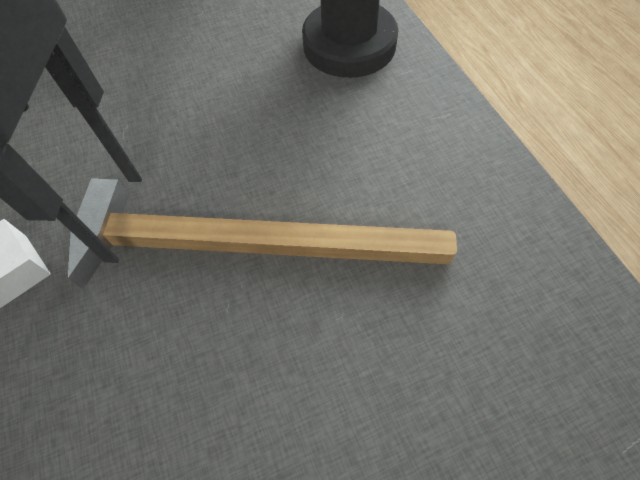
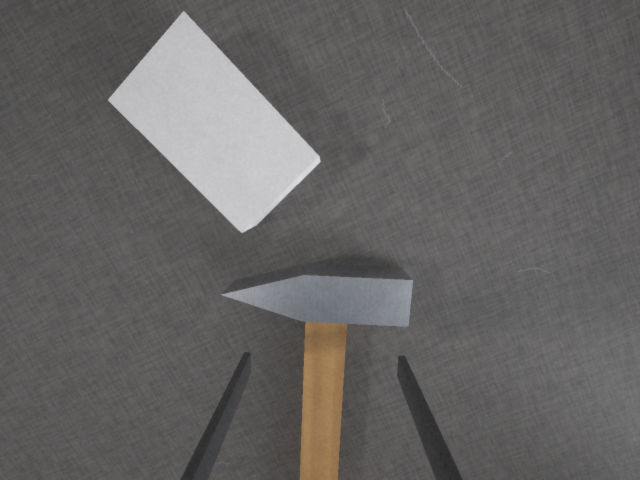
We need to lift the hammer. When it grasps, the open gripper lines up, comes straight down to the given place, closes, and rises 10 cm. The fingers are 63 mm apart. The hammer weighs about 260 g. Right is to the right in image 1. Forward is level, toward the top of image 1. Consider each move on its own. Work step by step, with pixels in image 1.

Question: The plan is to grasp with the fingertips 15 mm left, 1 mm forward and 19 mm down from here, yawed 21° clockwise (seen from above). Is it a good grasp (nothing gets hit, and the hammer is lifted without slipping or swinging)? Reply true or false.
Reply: Open fingertips: [89, 266] and [139, 198]
Their height above the table: 6 mm
Way in: a finger hits the hammer at [71, 259].
Answer: false

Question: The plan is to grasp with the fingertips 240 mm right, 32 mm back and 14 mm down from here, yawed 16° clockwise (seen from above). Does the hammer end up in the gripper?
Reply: Open fingertips: [458, 305] and [474, 226]
Their height above the table: 11 mm
Way in: clear.
Between the pads: nothing. They close 4 mm to the side of it.
Answer: No.

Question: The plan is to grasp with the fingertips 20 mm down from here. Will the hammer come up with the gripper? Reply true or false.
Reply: Open fingertips: [124, 270] and [145, 197]
Their height above the table: 5 mm
Way in: clear.
The fingers overlap it by 11 mm from their tips.
Width at the pads: 18 mm
Once gripped, the pads press on it head-on.
Weight: about 260 g
Center of mass: [127, 225], 5 mm horizontally from the middle of where it's gripped
The pads can hold that.
Answer: true

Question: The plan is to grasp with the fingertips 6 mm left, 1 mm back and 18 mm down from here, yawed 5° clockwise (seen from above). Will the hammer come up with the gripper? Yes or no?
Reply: Open fingertips: [111, 270] and [140, 196]
Their height above the table: 7 mm
Way in: clear.
The fingers overlap it by 9 mm from their tips.
Width at the pads: 18 mm
Once gripped, the pads press on it head-on.
Weight: about 260 g
Center of mass: [127, 225], 3 mm horizontally from the middle of where it's gripped
The pads can hold that.
Answer: Yes

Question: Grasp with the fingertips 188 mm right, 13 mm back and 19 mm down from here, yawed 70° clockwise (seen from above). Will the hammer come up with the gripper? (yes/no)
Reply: Open fingertips: [347, 255] and [428, 231]
Their height above the table: 6 mm
Way in: a finger hits the hammer at [344, 243].
Answer: no
